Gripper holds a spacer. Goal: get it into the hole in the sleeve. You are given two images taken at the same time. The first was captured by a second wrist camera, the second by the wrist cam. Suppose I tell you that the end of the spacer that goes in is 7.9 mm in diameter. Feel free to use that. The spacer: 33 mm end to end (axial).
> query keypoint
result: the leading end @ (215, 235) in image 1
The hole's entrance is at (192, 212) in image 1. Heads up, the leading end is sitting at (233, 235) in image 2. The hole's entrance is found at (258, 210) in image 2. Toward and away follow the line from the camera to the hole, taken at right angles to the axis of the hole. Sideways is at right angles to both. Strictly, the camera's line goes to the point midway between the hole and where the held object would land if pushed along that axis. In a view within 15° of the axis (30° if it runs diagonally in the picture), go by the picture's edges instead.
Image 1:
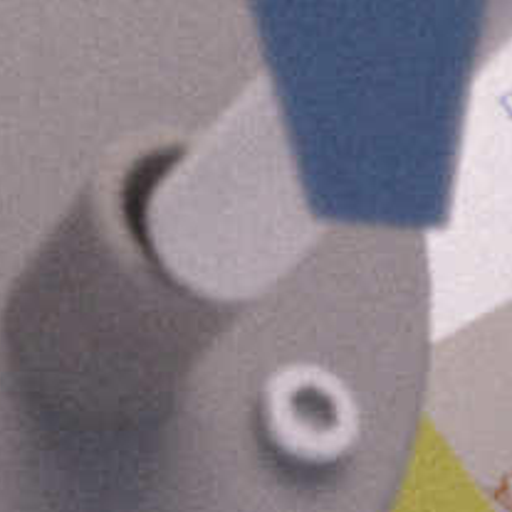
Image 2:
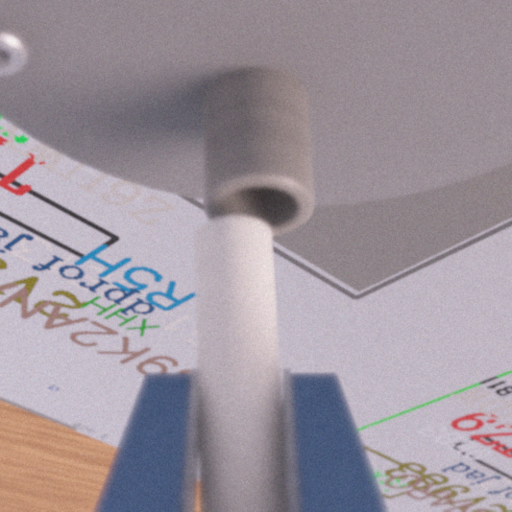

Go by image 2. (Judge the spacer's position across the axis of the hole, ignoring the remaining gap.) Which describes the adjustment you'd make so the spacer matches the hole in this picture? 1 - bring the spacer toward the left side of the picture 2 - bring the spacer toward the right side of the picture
2
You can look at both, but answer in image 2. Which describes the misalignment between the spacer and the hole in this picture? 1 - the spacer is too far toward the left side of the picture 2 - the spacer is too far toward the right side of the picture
1
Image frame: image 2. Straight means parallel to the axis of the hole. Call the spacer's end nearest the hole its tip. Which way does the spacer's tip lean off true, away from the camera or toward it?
Toward
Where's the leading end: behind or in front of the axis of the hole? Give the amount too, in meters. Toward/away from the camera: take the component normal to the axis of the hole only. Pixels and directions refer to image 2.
behind, 0.0007 m
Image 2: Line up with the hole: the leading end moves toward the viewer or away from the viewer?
toward
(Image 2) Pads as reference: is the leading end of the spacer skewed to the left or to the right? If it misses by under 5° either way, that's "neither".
neither
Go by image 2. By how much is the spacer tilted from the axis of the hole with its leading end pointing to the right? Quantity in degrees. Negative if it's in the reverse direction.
-1
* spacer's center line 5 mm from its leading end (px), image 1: (259, 189)
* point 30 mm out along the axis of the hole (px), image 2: (268, 493)
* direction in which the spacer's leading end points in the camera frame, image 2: [-0.04, -0.88, 0.48]
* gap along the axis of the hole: 0.0026 m
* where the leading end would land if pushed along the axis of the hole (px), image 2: (232, 214)
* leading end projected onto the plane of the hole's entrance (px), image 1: (196, 257)
